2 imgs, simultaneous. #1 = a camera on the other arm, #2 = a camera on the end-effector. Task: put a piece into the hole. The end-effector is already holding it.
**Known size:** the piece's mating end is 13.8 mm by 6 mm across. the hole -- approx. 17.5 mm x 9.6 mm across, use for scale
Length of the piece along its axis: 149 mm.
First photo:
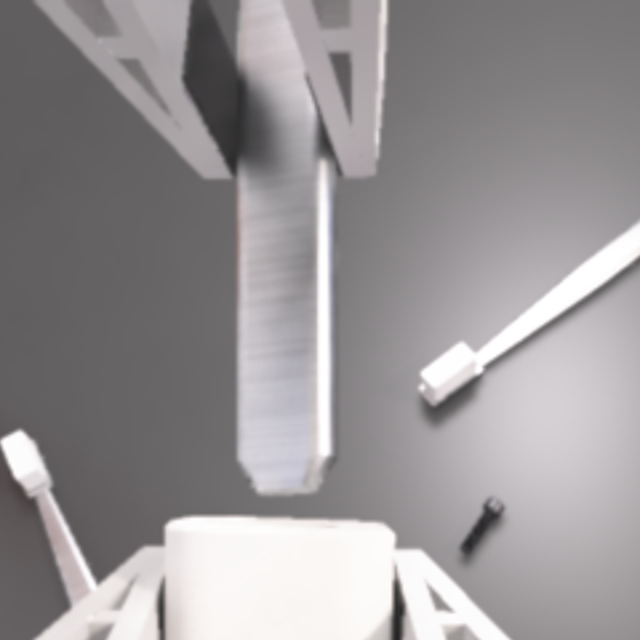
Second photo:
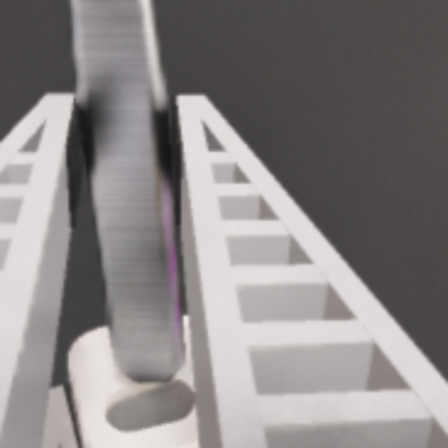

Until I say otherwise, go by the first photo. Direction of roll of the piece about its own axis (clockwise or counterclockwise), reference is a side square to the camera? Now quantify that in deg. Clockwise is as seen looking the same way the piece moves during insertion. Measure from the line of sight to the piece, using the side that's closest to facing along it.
clockwise, 24 degrees
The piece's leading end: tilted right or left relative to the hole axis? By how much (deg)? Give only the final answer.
right, 1 degree
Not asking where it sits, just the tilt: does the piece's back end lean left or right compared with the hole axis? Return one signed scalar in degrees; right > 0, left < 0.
-1
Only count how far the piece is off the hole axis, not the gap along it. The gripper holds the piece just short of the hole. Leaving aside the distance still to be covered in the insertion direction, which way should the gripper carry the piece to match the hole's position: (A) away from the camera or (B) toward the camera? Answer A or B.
B
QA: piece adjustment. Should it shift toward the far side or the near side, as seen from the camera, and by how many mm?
Near side, 3.4 mm
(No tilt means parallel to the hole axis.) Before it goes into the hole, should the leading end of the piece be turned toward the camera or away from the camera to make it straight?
away
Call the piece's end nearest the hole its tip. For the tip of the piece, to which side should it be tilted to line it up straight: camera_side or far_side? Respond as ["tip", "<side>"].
["tip", "far_side"]
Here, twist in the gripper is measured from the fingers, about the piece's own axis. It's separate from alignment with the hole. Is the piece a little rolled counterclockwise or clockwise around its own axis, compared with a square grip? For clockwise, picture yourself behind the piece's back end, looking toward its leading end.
clockwise
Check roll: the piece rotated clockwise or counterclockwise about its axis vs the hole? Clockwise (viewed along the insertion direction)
clockwise
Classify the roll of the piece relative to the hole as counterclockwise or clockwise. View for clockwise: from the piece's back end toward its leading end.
clockwise
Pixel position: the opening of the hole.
[276, 524]
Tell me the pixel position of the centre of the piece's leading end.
[286, 491]
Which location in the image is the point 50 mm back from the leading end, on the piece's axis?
[286, 122]
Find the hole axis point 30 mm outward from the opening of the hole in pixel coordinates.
[279, 278]
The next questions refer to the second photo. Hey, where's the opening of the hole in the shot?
[150, 404]
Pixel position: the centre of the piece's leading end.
[151, 375]
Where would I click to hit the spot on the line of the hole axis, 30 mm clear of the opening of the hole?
[150, 305]
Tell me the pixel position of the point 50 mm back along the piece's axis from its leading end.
[126, 144]
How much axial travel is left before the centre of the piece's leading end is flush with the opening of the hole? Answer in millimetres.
4.2 mm
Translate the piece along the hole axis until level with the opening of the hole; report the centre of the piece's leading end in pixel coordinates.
[151, 388]
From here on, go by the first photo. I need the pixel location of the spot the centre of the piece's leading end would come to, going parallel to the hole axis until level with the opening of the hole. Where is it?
[286, 523]
